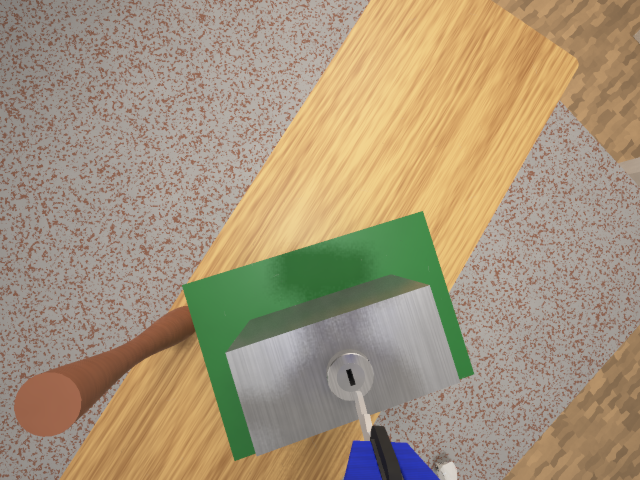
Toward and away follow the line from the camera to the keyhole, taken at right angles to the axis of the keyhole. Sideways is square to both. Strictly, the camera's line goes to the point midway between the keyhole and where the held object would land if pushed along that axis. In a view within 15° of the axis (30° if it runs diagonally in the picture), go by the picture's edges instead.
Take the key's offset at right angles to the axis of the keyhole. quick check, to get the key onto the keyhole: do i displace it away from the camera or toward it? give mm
toward the camera, 4.1 mm

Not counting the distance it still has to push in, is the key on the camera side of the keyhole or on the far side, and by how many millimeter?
On the far side, 4.1 mm.

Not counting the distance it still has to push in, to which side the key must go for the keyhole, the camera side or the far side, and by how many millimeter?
To the camera side, 4.1 mm.

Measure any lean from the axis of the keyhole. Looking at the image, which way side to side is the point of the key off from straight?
Right

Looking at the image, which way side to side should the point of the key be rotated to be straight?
Left

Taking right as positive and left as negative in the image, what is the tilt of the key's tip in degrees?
3°

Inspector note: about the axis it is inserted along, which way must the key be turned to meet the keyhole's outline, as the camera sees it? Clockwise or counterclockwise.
counterclockwise

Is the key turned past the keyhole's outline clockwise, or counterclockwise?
clockwise
